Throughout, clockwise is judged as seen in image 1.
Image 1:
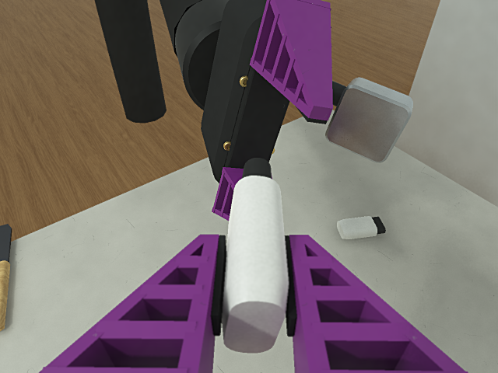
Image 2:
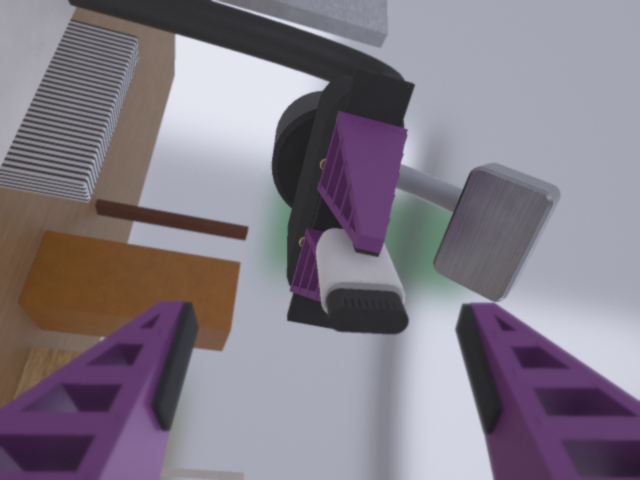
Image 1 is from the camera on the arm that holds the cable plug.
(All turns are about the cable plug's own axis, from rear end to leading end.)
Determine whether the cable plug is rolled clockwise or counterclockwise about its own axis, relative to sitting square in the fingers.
Clockwise
